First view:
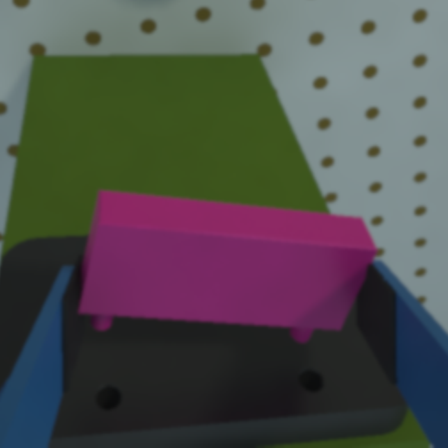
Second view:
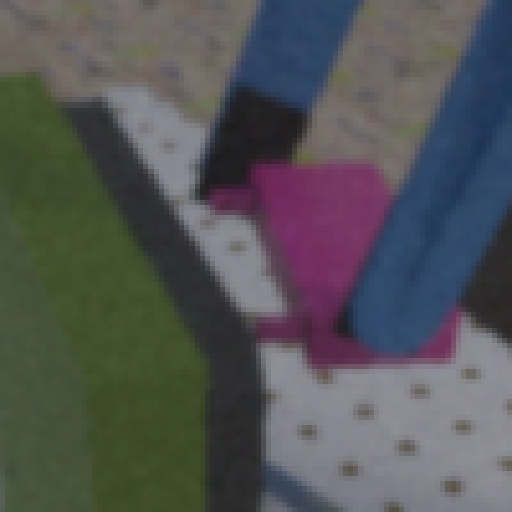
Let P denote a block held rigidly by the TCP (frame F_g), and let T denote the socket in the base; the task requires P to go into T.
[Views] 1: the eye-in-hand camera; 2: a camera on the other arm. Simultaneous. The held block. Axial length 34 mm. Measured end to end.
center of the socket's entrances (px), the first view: (212, 388)
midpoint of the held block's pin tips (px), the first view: (202, 329)
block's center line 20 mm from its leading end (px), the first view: (224, 266)
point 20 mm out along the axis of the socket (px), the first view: (220, 328)
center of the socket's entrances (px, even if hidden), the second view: (170, 244)
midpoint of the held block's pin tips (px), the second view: (230, 262)
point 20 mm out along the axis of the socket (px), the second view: (279, 230)
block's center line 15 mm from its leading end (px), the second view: (312, 258)
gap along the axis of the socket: 0.0119 m
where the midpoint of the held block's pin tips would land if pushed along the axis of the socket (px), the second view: (166, 271)
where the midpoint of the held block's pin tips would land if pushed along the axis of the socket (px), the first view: (198, 363)
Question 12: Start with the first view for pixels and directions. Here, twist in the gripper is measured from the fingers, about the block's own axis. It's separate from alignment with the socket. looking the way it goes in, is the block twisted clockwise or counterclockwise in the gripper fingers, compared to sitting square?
counterclockwise
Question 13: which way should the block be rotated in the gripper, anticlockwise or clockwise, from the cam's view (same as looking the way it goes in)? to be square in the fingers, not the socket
clockwise
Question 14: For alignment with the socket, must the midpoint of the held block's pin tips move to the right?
yes
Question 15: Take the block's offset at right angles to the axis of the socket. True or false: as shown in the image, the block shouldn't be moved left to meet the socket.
True
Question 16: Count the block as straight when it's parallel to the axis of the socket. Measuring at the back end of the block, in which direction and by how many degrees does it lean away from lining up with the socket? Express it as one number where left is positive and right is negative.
-9°
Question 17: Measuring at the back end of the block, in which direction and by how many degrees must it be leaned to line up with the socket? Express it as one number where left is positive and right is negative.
+9°
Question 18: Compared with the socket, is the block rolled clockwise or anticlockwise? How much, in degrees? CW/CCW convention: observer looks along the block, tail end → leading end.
1 degree clockwise
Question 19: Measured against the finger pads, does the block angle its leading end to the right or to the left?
left
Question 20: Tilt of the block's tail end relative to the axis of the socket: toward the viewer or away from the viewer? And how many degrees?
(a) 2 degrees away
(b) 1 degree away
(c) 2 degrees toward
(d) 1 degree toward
a
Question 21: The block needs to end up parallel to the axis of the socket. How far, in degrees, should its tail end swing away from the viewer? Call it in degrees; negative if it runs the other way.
-2
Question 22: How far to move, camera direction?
5.5 mm toward the camera.
